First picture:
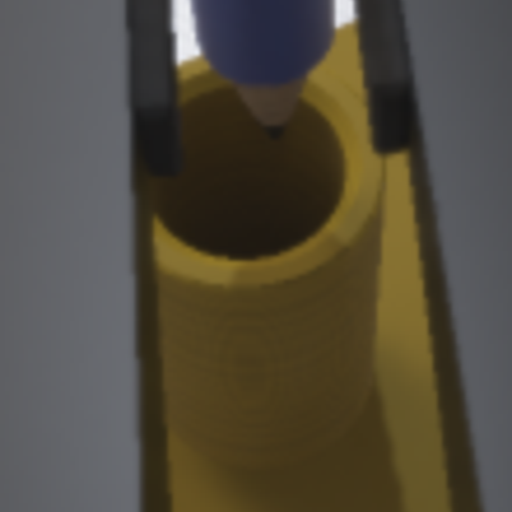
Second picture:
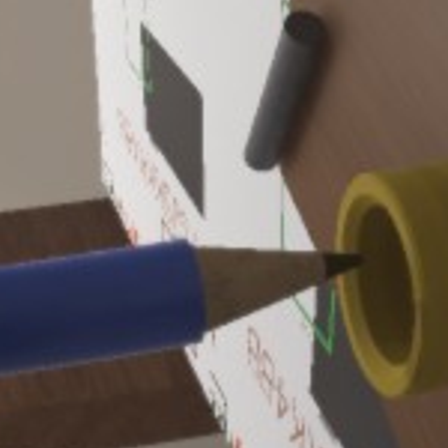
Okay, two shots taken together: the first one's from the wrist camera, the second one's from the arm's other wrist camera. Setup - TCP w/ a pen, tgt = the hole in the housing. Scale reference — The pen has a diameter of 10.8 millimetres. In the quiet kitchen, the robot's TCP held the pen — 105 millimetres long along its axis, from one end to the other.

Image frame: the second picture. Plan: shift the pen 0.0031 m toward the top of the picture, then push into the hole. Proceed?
No. That move goes the wrong way. Shift the pen 0.0031 m toward the bottom of the picture. Then slide it straight in.
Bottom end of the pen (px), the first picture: [275, 134]
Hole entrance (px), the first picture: [244, 163]
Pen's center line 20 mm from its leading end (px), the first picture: [264, 15]
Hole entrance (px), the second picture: [375, 287]
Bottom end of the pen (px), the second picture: [361, 259]
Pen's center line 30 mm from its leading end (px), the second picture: [78, 309]
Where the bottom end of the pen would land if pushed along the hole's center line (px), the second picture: [375, 256]
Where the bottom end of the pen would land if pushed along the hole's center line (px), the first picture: [276, 142]
